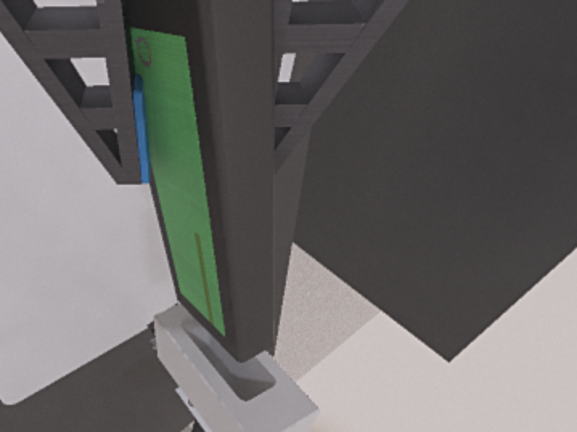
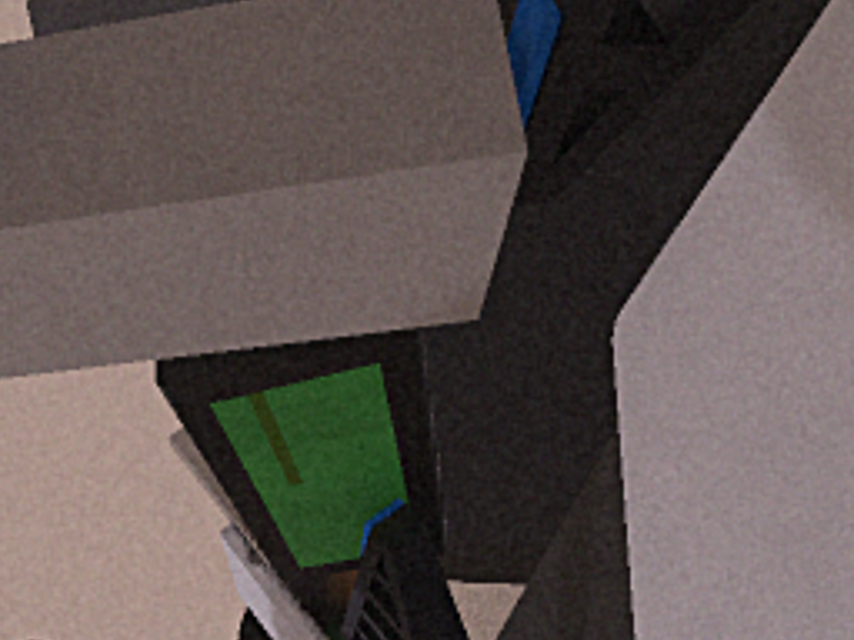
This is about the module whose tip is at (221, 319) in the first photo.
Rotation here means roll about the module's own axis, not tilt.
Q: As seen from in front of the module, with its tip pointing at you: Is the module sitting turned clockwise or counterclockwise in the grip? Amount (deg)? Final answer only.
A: Clockwise, 30 deg
